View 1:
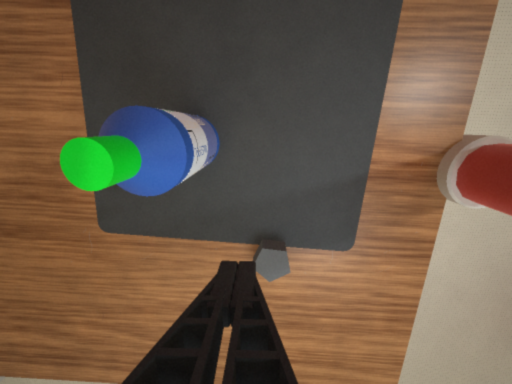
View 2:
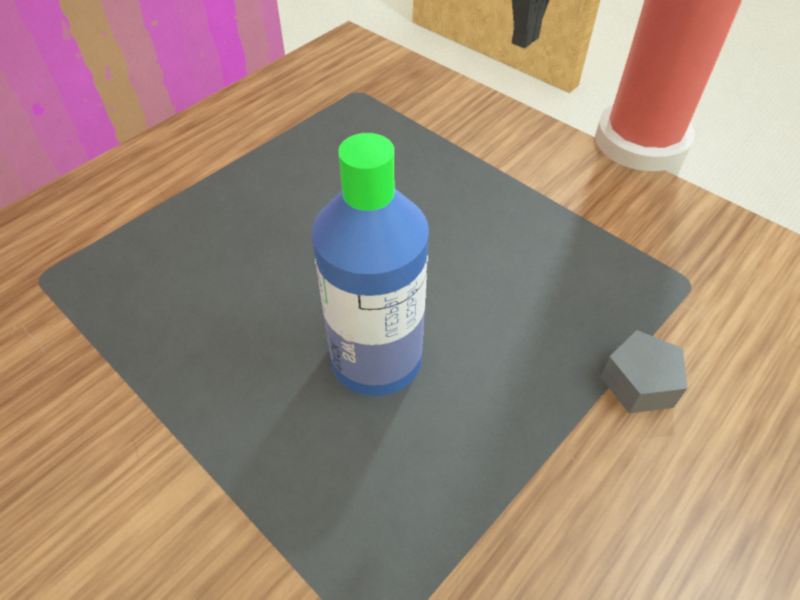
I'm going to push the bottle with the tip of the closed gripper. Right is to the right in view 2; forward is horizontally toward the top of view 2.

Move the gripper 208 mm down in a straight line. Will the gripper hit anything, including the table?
No
